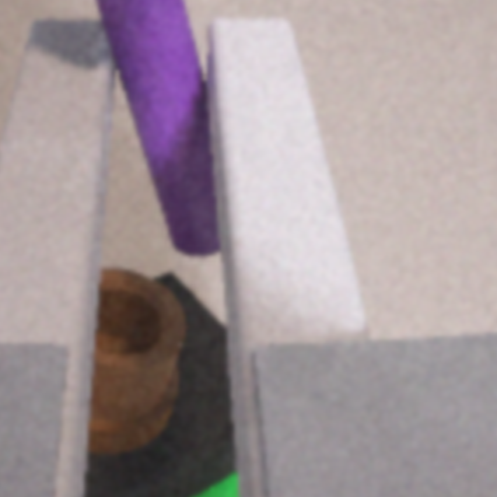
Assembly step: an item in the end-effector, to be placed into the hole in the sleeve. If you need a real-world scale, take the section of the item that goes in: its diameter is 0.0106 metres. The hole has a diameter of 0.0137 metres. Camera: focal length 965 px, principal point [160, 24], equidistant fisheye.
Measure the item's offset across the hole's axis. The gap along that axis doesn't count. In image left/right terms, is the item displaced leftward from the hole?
No
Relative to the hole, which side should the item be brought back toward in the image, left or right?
Left
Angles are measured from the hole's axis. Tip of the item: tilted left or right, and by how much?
Right by 25°
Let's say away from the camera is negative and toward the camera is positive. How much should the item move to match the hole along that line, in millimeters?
+5 mm
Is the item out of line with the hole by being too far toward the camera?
No
